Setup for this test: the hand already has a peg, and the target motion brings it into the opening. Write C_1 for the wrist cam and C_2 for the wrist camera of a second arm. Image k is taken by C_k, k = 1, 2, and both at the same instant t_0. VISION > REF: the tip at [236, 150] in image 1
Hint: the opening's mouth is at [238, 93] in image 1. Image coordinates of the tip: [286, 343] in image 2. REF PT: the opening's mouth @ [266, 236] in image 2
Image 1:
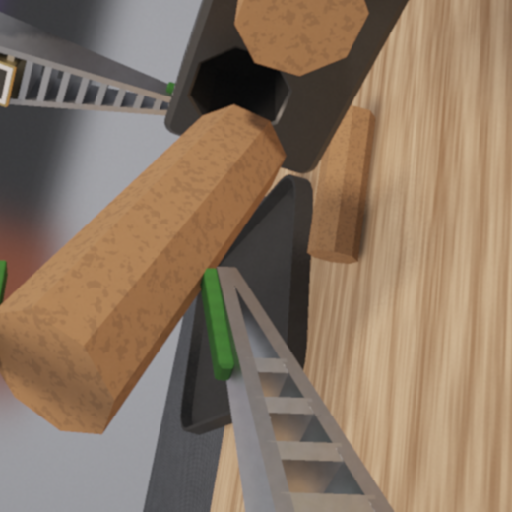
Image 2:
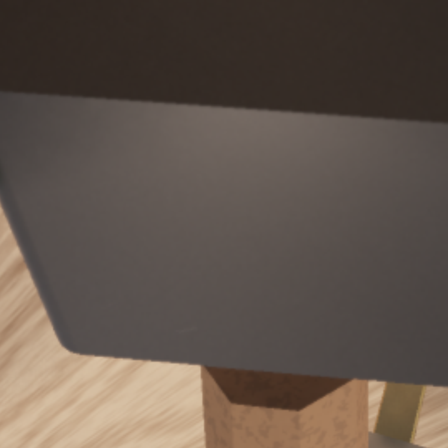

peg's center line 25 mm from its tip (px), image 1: [194, 199]
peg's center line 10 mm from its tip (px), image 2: [287, 399]
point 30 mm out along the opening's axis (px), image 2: [287, 360]
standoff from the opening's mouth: 28 mm
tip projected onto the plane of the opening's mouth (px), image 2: [267, 227]
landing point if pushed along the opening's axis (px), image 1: [242, 95]

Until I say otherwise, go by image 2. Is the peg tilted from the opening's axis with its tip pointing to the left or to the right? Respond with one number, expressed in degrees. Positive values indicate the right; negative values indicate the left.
6

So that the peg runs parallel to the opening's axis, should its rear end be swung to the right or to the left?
right

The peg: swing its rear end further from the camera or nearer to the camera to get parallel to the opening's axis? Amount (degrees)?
18 degrees further

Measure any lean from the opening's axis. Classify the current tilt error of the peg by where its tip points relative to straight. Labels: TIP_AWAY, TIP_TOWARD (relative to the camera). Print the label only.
TIP_AWAY

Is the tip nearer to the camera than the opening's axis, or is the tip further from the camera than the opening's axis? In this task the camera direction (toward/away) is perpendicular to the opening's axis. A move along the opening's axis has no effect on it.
further

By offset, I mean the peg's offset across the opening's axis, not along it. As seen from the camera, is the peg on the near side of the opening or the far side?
far
